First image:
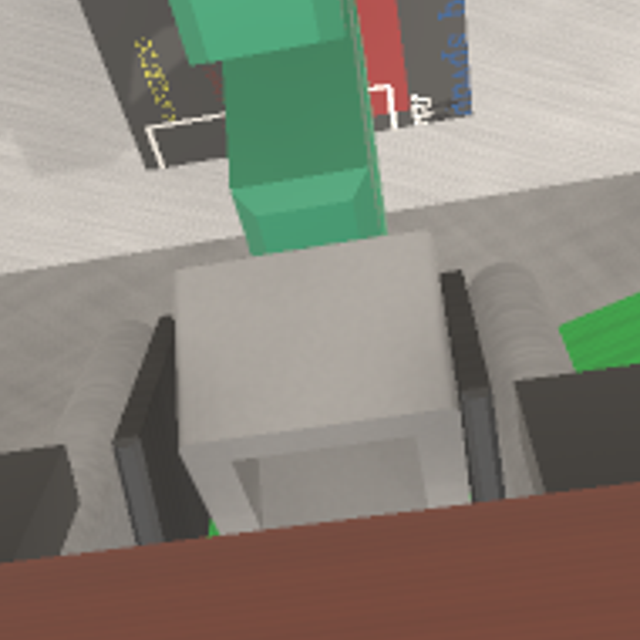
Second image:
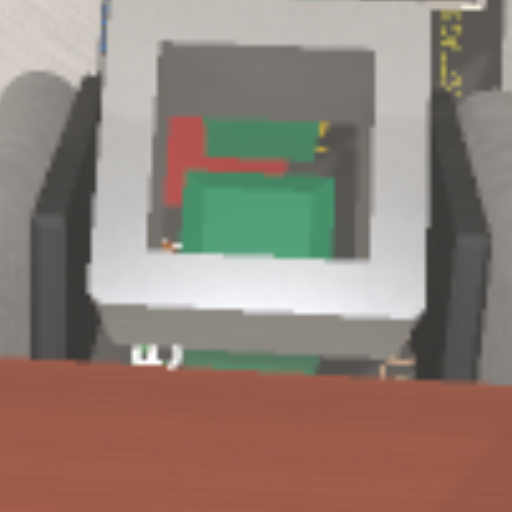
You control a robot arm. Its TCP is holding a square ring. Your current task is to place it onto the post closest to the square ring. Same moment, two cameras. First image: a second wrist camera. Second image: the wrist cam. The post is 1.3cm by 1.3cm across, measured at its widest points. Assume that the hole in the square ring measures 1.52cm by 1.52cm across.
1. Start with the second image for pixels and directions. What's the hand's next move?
It's lined up and straight, so slide it straight on.
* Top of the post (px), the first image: (310, 236)
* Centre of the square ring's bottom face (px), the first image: (317, 318)
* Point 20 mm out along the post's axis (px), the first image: (328, 418)
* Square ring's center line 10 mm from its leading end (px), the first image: (327, 411)
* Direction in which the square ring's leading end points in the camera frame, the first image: [-0.04, -0.86, 0.51]
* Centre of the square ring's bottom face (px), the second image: (259, 211)
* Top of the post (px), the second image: (256, 241)
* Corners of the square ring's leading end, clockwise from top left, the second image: (126, 70), (406, 81), (400, 360), (107, 345)
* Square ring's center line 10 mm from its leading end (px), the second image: (261, 178)
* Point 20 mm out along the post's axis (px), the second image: (259, 178)
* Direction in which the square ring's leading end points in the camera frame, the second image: [0.07, 0.26, 0.96]
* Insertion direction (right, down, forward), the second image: [0.06, 0.26, 0.96]
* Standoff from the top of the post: 9.1 mm
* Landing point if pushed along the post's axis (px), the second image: (258, 238)
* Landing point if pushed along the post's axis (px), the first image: (310, 238)
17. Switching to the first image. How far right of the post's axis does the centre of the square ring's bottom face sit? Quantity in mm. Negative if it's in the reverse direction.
-0.1
